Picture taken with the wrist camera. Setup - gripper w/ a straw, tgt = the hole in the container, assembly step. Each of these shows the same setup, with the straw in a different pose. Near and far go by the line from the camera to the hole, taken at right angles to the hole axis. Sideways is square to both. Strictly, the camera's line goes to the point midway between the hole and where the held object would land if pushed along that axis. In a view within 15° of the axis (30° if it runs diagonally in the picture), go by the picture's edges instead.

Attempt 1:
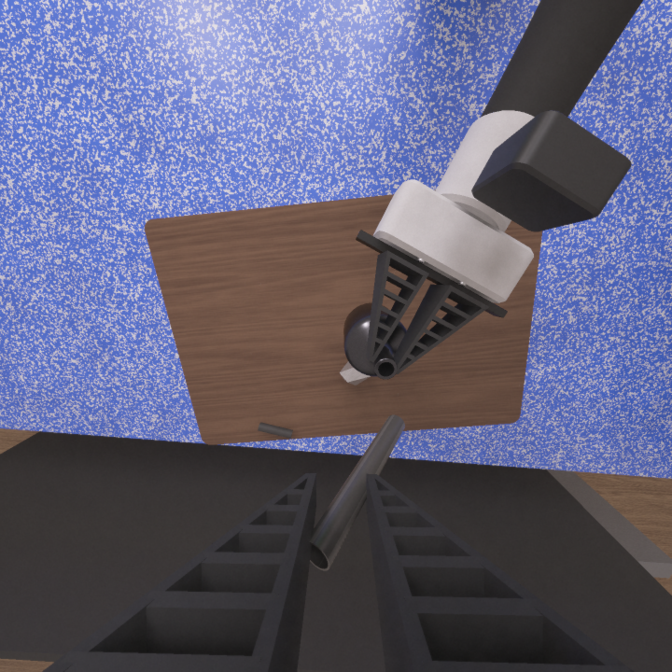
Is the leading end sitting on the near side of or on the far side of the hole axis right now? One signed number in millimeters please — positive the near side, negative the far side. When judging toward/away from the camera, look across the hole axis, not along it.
-13.1
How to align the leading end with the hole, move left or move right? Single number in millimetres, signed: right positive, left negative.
5.9

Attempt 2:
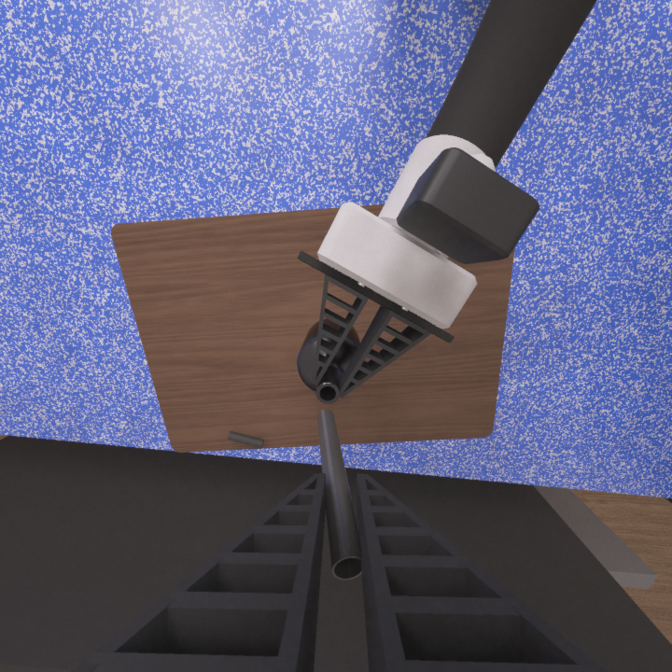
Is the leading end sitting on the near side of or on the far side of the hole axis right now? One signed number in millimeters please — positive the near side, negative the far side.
-0.5
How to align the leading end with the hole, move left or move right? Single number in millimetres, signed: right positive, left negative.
-0.1

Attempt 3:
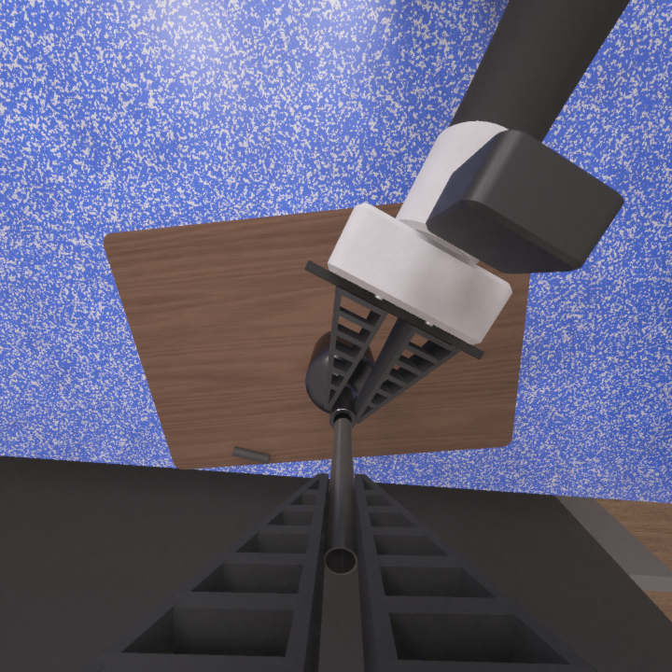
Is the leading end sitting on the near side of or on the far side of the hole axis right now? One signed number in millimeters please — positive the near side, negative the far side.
-1.8
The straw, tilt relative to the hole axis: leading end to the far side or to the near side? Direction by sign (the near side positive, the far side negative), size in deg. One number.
-7
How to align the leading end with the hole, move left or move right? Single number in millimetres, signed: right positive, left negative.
-0.2

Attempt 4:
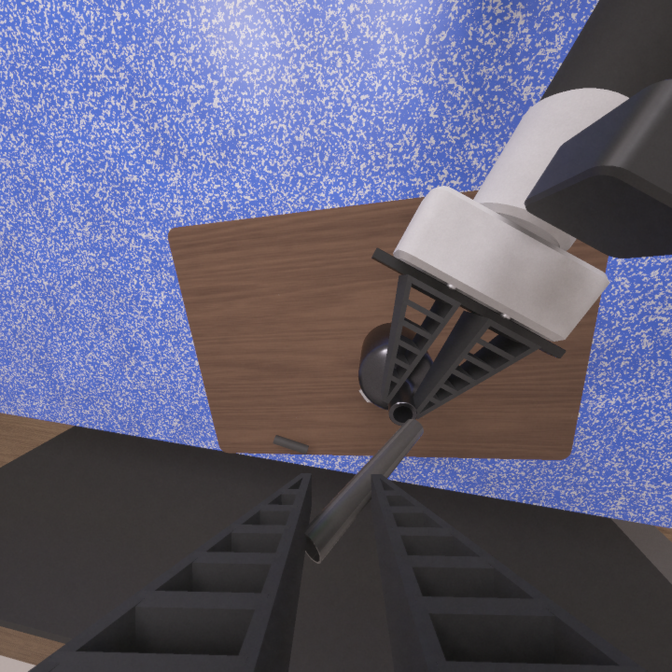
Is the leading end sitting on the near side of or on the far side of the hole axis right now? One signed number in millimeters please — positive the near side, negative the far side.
-1.6
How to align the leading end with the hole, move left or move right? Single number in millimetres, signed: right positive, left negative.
-5.1

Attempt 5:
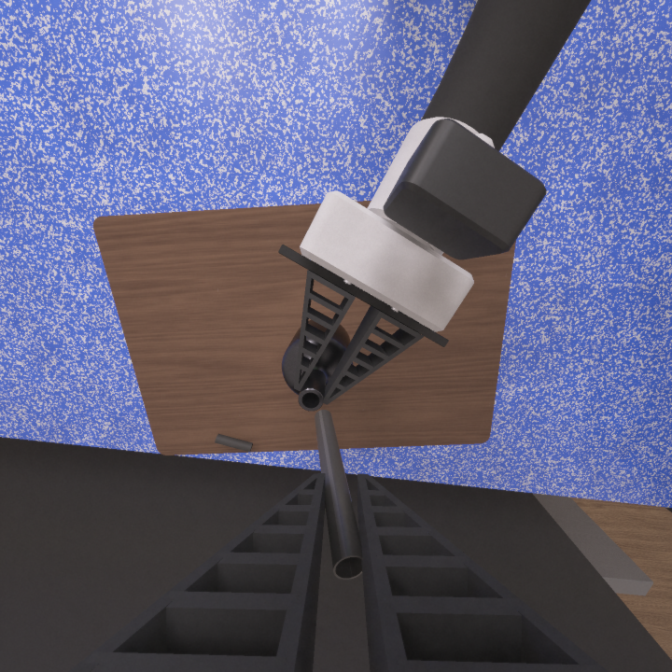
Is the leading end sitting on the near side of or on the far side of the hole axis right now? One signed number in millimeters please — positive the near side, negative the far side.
-2.6
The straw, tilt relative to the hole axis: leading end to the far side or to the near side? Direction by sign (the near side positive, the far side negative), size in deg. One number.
-2
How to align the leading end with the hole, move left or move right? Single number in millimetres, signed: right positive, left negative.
-9.6

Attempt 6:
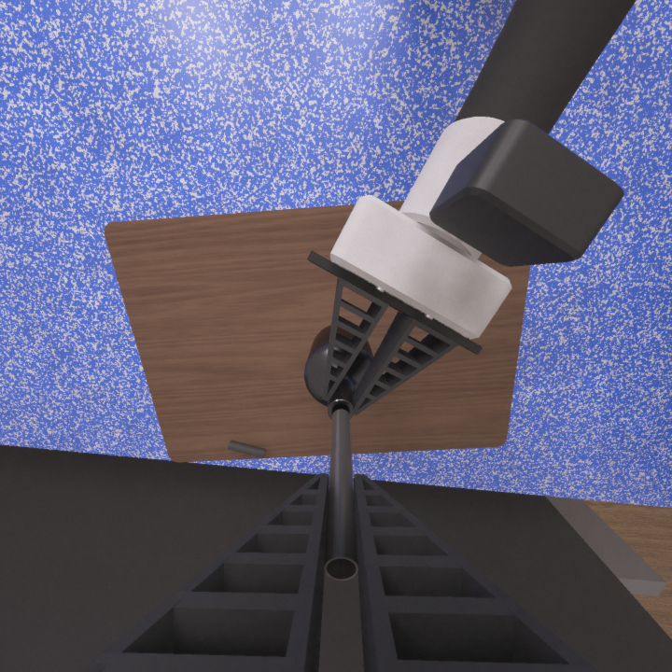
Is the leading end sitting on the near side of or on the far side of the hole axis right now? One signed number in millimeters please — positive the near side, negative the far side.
-0.4
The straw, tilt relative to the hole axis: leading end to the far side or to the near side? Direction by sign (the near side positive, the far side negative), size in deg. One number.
0
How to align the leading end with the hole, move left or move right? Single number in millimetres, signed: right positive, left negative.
-0.2

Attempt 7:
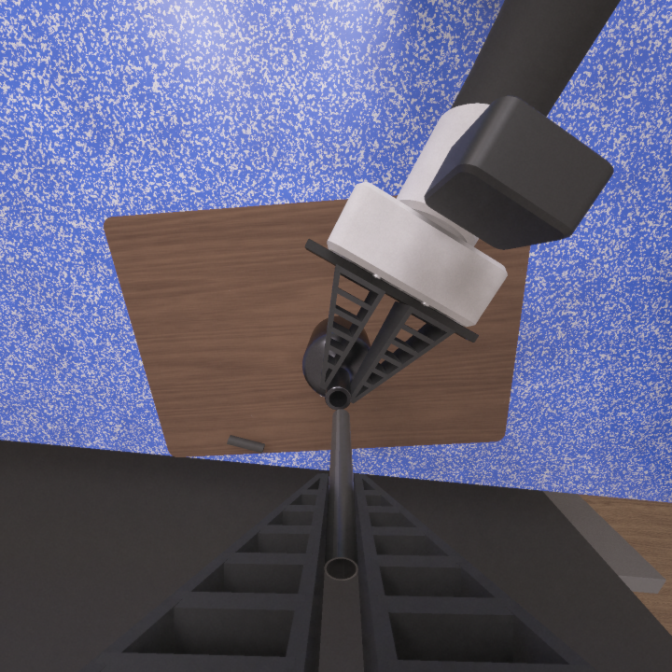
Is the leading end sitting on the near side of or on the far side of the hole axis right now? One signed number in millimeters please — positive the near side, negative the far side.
-7.3
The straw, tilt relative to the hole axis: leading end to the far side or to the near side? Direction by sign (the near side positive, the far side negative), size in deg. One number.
0
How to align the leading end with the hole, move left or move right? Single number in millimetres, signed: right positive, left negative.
-2.0
